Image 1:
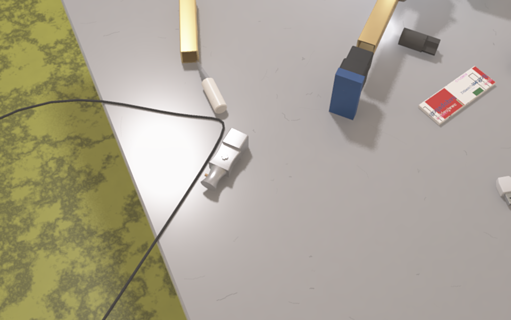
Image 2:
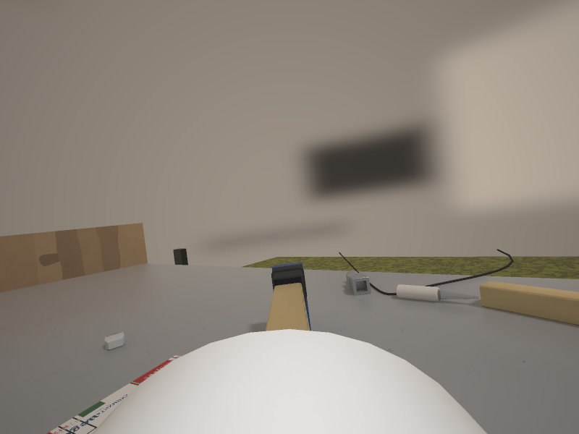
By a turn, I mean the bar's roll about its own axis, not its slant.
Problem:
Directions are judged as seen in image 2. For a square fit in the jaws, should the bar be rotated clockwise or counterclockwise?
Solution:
clockwise
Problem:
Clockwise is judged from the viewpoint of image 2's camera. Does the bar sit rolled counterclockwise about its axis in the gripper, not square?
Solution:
yes
